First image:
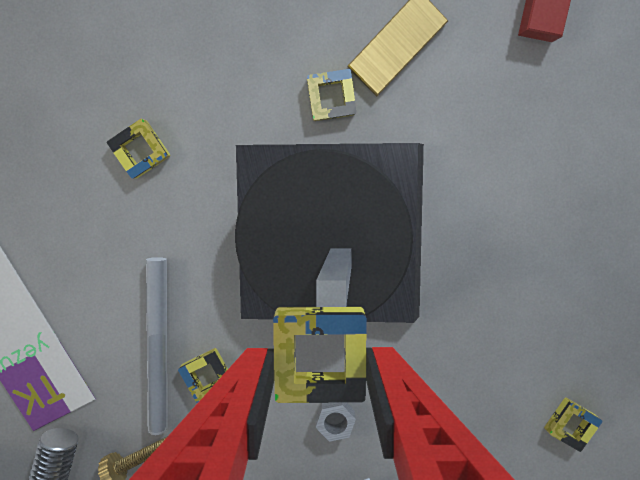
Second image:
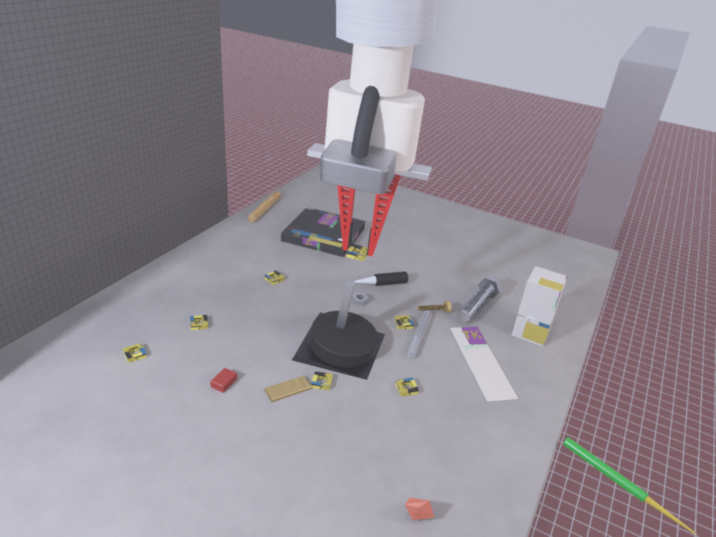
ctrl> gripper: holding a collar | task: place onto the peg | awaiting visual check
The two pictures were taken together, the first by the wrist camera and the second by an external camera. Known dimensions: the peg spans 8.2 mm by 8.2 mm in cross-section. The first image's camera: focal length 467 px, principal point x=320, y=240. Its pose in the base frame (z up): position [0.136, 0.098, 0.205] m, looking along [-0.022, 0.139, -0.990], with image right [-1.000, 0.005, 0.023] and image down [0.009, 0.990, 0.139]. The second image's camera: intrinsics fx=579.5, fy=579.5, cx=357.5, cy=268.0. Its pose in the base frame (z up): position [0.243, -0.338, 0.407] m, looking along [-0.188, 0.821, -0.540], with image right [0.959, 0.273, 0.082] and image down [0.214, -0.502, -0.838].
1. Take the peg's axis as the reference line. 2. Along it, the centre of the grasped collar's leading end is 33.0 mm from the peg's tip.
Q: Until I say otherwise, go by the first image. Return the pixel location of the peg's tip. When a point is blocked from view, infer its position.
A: x=331, y=294
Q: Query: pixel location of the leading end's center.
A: x=320, y=348
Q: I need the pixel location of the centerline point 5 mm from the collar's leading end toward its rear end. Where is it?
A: x=320, y=358
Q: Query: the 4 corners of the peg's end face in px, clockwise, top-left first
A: x=316, y=280, x=345, y=280, x=345, y=309, x=316, y=308
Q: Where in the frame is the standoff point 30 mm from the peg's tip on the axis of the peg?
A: x=321, y=330
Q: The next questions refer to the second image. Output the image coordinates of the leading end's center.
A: x=357, y=255
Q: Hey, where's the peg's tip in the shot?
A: x=350, y=283
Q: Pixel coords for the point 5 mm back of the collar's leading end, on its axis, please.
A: x=358, y=250
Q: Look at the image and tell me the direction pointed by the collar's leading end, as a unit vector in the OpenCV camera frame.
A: [-0.10, 0.84, 0.54]
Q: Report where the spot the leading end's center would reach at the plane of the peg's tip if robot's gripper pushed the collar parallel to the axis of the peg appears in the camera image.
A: x=351, y=281
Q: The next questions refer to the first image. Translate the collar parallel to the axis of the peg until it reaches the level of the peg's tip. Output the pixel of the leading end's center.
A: x=330, y=305
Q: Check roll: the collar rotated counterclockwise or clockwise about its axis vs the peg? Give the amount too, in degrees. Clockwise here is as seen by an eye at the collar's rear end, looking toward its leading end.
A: 0.0 degrees
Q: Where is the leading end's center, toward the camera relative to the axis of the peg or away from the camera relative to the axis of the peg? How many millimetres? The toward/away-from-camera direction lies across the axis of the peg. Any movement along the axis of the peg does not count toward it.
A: Away, 2.9 mm
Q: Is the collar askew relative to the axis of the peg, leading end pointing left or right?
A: Left
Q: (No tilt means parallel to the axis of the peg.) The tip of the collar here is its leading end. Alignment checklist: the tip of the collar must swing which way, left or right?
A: right
